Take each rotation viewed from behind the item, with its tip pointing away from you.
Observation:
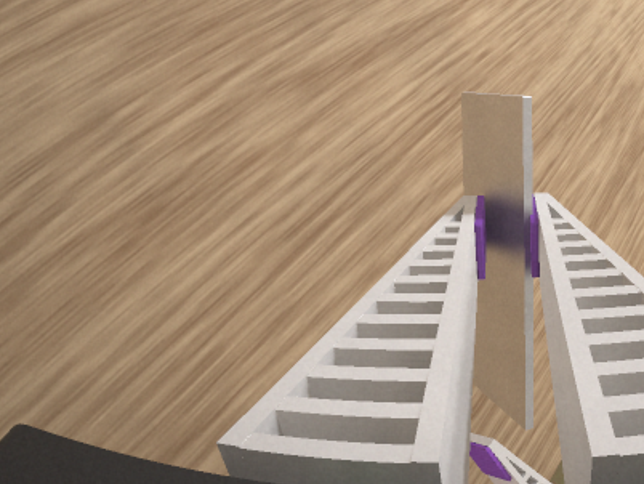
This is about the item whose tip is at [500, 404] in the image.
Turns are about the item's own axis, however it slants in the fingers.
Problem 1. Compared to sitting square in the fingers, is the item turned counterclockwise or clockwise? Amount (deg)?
counterclockwise, 30°
